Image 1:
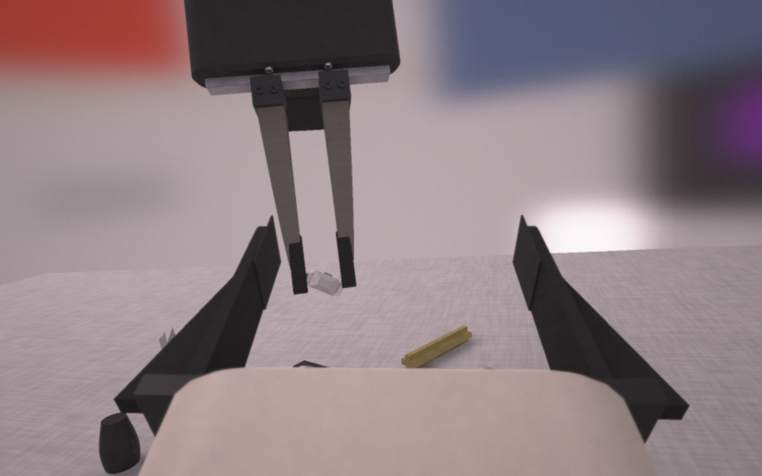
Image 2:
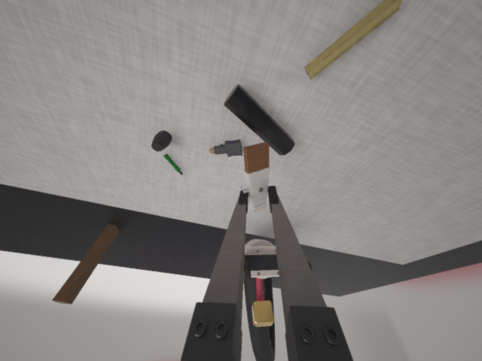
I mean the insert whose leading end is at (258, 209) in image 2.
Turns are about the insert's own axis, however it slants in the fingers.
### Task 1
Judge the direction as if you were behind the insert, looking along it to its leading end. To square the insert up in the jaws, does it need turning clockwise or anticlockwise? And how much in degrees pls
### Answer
Clockwise, 30°
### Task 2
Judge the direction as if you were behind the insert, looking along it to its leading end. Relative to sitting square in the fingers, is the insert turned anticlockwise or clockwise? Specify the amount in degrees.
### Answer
Anticlockwise, 30°
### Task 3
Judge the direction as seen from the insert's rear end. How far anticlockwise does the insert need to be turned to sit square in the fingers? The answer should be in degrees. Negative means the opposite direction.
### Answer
-30
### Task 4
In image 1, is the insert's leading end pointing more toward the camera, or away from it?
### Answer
Toward
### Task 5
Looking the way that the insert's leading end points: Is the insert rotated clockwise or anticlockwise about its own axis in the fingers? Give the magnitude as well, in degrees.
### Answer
Anticlockwise, 30°
